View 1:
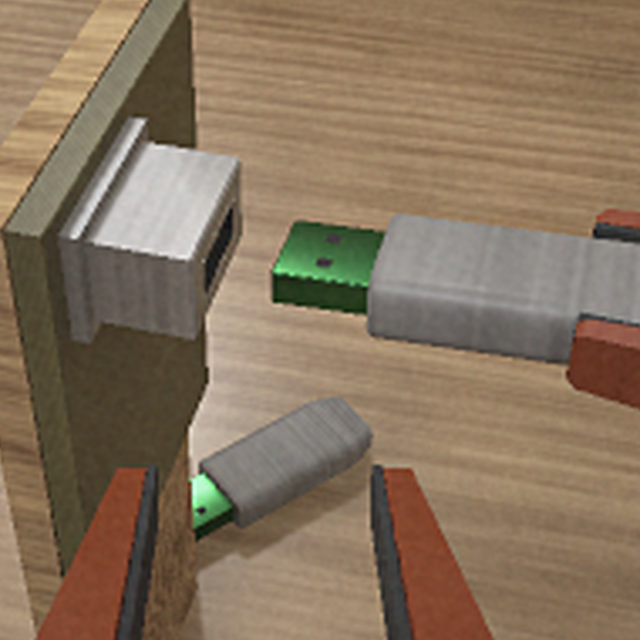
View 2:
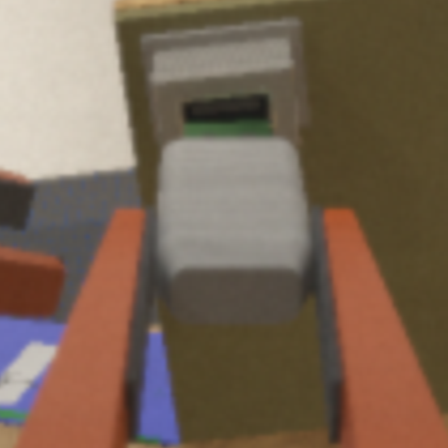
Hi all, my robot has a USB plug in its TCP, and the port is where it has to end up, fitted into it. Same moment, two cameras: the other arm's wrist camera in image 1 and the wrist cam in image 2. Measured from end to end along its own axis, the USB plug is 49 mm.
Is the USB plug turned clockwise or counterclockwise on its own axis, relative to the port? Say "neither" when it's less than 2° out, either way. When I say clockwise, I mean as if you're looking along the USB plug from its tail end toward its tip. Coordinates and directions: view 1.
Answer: Clockwise

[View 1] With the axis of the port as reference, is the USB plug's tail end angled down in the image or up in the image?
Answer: Up

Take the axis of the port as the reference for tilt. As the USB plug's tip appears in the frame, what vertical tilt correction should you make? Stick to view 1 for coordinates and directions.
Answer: Tip tilted up

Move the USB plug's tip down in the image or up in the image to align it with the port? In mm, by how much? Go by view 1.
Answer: Up, 0.1 mm

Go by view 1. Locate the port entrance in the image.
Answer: (219, 247)

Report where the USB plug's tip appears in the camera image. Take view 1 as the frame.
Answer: (282, 260)

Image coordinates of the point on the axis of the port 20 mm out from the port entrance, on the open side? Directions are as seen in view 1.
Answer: (379, 276)

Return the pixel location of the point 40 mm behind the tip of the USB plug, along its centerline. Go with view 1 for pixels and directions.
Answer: (619, 305)

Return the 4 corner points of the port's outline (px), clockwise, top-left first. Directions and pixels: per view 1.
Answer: (233, 199), (234, 231), (204, 297), (202, 264)

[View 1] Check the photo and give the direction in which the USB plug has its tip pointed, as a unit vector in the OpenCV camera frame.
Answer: [-0.97, -0.14, 0.21]

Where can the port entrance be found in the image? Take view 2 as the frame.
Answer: (226, 114)

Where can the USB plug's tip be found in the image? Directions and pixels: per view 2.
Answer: (228, 137)

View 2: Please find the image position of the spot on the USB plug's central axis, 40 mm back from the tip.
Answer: (234, 259)

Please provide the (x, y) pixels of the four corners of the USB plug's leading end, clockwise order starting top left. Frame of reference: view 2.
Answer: (184, 122), (271, 121), (271, 152), (184, 153)

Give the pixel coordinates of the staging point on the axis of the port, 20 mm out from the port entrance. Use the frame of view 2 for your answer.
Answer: (227, 170)

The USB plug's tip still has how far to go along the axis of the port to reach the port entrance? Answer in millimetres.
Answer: 8.0 mm

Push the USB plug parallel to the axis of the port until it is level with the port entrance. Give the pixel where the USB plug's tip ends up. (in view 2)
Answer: (227, 116)

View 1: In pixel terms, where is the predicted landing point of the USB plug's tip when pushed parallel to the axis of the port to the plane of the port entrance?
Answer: (219, 248)
